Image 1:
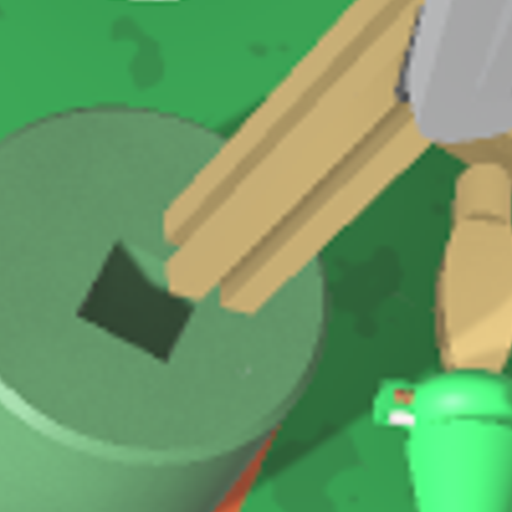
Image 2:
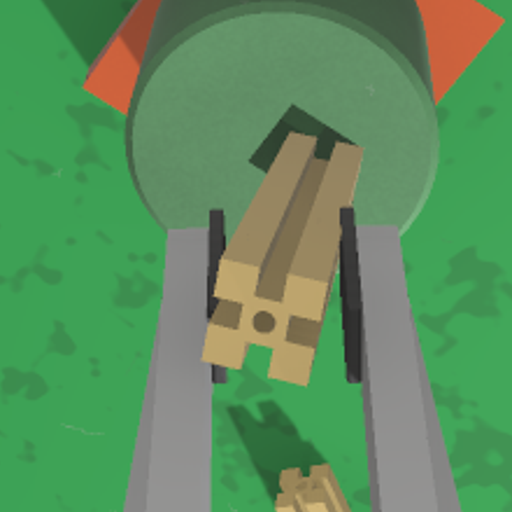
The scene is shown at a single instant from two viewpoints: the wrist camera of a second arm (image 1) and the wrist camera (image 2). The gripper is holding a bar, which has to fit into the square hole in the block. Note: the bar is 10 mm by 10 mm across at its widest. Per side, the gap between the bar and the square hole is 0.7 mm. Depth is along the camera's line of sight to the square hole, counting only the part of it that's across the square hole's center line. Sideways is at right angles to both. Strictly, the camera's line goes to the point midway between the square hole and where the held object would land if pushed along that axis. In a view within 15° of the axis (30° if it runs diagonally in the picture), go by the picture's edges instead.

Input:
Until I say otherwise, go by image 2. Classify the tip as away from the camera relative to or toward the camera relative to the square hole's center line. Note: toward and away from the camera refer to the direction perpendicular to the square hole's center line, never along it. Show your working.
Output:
Image 2: tip at (319, 175), square hole at (302, 153)
Image 1: tip at (207, 263), square hole at (142, 299)
Let g be the gap along the axis, d the offset away from image 2's camera, and s the offset to the right in image 2
s ≈ 2.5 mm
In image 2 it looks 2.8 mm out along the axis: 0.46 g + 0.89 d - 0.01 s = 2.8
In image 1 it looks 6.5 mm out along the axis: 0.5 g - 0.46 d - 0.73 s = 6.5
Solving: g = 13.3 mm, d = -3.7 mm
So: Toward
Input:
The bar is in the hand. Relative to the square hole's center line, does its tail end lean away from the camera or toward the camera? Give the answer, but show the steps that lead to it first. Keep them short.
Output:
Tip at (319, 175)
50 mm back along its center line: (281, 275)
If it were straight, that would be at (313, 401)
The difference has a component of 112.1 px toward the camera
At about 8.19 px/mm, that's 112.1 / 8.19 = 13.7 mm
Its tail end leans asin(13.7 / 50) = 16° that way, so its tip points away from the camera
So: Toward
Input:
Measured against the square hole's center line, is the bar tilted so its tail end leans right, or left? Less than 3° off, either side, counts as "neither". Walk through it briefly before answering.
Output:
Tip at (319, 175)
50 mm back along its center line: (281, 275)
If it were straight, that would be at (313, 401)
The difference has a component of 36.5 px left
At about 9.76 px/mm, that's 36.5 / 9.76 = 3.7 mm
Its tail end leans asin(3.7 / 50) = 4° that way, so its tip points right
So: Left
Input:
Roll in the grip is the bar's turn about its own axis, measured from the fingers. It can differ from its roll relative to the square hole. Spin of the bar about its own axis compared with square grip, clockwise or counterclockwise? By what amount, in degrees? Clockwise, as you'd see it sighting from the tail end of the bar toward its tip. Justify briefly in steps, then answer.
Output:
Across its tip, its midline runs from (283, 167) to (356, 183)
Square in the fingers, that would run from (282, 175) to (357, 175)
So it's rolled about 12° clockwise
So: Clockwise, 12°
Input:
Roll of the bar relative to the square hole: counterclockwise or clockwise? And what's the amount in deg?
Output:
Counterclockwise, 25°
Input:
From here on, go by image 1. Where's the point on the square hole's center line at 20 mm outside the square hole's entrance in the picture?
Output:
(187, 211)
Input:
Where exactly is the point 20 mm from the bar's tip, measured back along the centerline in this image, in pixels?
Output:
(311, 157)
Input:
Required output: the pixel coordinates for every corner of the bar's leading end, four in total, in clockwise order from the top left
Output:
(164, 212), (245, 236), (251, 314), (168, 292)
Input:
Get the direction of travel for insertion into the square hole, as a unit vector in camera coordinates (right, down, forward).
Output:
[-0.21, 0.39, 0.90]
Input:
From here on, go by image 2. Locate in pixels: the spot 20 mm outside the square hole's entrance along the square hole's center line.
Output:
(299, 223)
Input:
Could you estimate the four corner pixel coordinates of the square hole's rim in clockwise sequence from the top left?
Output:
(292, 103), (358, 145), (312, 202), (247, 161)
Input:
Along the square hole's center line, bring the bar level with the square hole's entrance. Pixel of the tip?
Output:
(320, 131)
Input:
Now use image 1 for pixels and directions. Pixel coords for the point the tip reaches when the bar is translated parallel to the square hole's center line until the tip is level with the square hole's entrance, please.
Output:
(176, 319)
